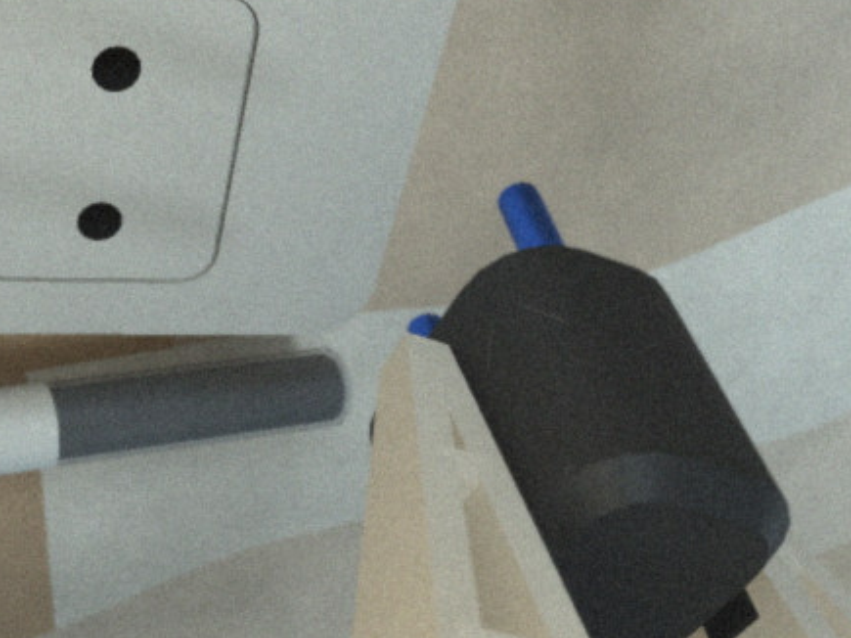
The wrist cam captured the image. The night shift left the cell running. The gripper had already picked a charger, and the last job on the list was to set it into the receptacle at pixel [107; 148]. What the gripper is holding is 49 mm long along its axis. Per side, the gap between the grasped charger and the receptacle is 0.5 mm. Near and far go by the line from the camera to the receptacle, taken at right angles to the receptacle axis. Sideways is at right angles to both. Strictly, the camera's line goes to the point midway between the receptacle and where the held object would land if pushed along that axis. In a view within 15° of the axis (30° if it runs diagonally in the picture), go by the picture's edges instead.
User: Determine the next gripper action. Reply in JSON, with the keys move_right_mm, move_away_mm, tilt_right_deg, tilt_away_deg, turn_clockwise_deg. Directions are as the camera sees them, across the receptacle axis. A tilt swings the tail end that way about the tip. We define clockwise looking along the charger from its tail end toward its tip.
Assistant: {"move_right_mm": -31.6, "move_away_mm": -26.7, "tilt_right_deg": 6, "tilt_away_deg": 2, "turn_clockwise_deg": -16}
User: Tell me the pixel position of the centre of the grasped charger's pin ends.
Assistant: [469, 263]
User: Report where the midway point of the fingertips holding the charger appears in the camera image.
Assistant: [539, 396]
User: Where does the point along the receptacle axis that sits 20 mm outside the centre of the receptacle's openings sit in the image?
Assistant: [130, 253]
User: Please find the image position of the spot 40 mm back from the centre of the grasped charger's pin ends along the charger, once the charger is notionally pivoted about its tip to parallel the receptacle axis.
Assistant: [621, 528]
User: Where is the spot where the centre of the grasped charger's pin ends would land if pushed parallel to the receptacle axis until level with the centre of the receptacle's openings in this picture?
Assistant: [441, 216]
